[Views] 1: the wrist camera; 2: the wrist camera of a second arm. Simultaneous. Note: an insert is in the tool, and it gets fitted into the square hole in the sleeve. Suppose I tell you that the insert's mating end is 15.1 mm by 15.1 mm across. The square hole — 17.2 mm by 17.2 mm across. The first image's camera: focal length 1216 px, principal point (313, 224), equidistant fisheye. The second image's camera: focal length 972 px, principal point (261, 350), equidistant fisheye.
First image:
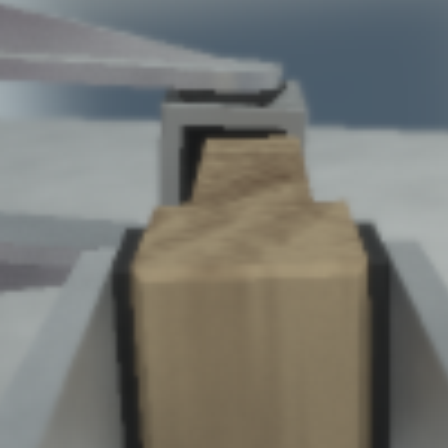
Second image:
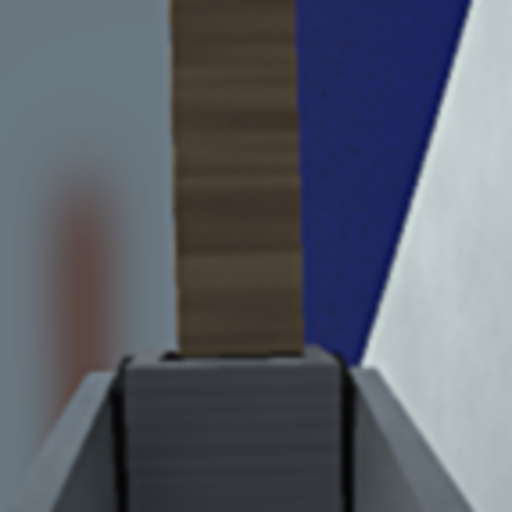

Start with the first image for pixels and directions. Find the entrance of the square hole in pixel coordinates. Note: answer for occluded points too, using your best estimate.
(231, 178)
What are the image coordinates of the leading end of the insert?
(254, 183)
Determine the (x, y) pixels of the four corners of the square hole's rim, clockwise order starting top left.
(181, 124), (285, 129), (281, 230), (178, 227)
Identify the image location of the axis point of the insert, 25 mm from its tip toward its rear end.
(253, 216)
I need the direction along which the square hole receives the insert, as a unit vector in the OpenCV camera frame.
[-0.06, -0.23, 0.97]
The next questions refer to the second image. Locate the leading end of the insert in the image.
(236, 349)
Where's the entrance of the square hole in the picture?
(231, 354)
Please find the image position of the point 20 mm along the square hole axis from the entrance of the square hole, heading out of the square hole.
(228, 191)
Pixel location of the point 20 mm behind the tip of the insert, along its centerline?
(232, 192)
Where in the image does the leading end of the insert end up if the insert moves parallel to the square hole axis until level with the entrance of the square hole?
(236, 351)
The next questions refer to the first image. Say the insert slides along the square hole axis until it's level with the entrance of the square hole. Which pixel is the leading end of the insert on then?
(254, 183)
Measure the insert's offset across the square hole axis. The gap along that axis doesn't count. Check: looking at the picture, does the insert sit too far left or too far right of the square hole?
Too far right
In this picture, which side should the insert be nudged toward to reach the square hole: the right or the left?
It should be nudged toward the left.
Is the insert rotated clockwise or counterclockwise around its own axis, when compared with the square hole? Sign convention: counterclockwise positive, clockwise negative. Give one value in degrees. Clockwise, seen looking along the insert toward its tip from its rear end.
4
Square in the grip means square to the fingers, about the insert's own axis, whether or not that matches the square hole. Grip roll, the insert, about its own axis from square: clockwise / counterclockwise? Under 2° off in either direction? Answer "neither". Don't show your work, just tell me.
neither
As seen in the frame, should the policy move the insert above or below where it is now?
Above
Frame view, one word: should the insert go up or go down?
up
